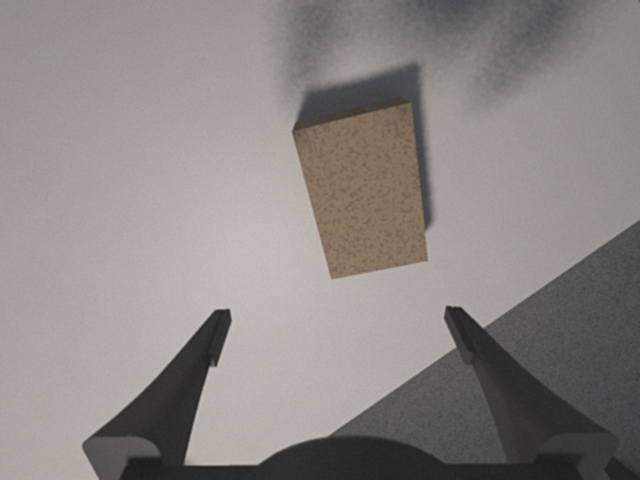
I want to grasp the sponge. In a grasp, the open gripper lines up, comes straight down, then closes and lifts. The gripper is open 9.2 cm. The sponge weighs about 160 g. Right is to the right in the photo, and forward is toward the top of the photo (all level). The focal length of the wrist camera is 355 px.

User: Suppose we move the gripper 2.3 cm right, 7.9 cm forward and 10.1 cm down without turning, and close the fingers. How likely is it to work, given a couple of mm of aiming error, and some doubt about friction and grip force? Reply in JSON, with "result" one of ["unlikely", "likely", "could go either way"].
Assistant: {"result": "unlikely"}

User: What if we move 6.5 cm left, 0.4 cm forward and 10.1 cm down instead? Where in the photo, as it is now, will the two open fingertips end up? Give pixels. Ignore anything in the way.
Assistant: (168, 211) and (304, 209)

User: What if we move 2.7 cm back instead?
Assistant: (238, 359) and (434, 357)
